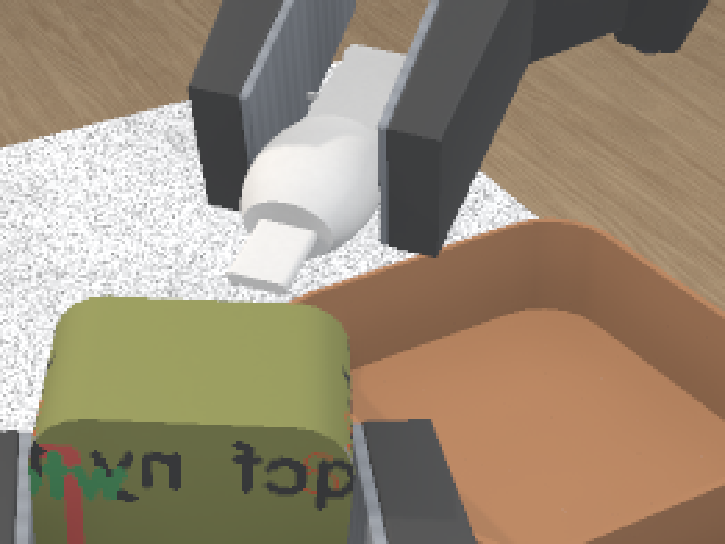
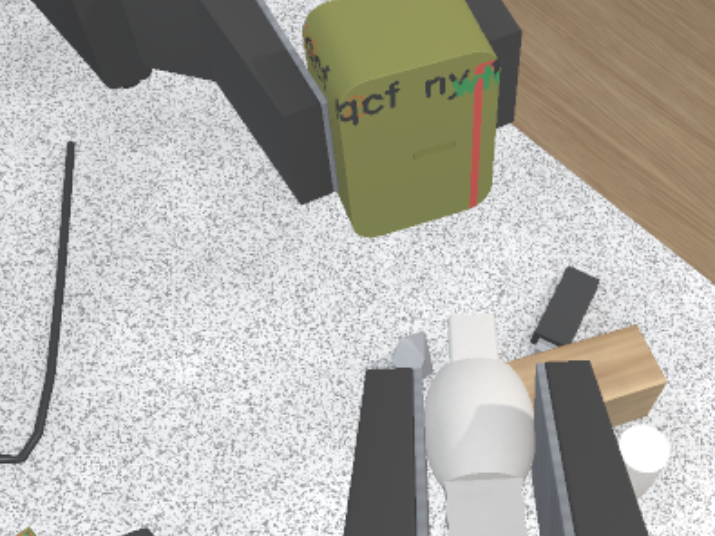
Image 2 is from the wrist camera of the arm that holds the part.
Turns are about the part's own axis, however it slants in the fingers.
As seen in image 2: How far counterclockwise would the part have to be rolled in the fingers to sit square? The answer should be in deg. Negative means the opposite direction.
0
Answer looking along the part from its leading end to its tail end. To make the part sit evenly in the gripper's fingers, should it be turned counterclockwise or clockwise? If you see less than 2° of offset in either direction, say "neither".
neither
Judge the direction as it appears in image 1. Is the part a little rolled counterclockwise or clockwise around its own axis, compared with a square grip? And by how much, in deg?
0°
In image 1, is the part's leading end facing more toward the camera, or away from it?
Toward
